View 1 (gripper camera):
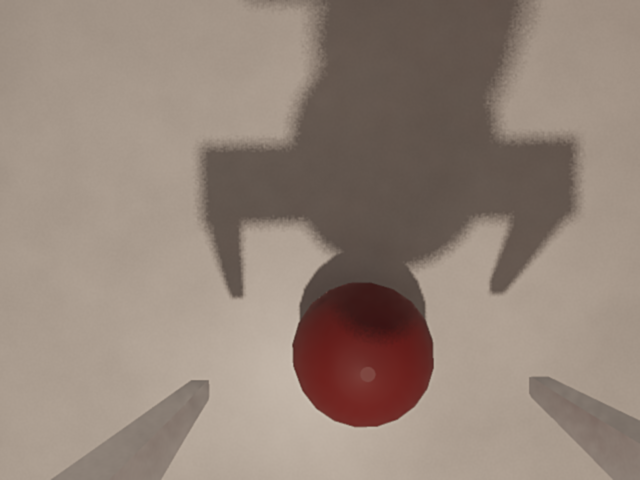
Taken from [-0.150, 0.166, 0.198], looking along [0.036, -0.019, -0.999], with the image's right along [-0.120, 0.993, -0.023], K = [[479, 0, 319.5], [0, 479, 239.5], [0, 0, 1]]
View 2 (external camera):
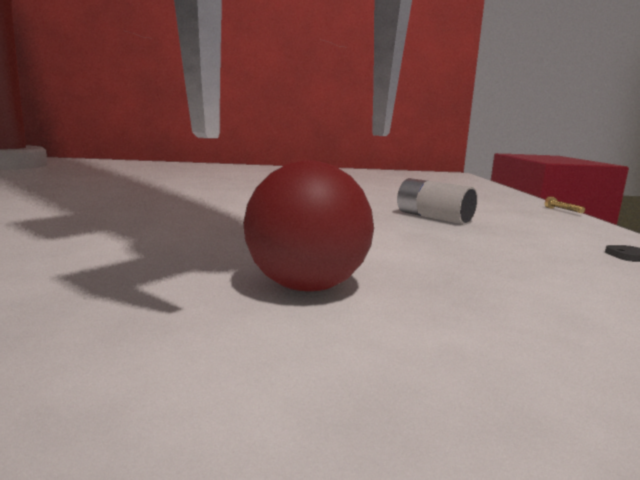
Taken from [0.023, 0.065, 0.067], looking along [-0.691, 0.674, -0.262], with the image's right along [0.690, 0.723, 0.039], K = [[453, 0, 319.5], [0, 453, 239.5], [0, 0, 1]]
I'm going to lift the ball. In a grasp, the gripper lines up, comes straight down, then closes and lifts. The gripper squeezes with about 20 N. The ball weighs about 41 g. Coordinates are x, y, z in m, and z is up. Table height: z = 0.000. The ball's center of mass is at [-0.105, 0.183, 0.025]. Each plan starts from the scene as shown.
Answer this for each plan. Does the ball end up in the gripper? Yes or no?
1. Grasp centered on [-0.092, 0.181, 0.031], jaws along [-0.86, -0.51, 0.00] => Yes
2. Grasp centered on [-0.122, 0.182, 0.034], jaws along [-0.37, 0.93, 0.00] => No
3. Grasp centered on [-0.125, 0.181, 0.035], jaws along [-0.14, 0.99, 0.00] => No
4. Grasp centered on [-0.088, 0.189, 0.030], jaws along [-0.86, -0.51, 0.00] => Yes
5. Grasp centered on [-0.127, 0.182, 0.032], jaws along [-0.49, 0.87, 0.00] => No
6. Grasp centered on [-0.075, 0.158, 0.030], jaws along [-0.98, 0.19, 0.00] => No
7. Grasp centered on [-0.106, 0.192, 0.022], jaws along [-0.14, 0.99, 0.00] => Yes
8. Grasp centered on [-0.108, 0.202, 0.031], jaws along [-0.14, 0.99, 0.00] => Yes
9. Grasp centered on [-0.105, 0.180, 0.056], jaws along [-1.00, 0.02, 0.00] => No
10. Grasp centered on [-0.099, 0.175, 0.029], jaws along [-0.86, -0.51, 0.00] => Yes
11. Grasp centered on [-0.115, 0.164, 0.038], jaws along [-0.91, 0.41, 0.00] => No
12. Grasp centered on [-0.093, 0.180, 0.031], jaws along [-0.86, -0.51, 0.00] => Yes
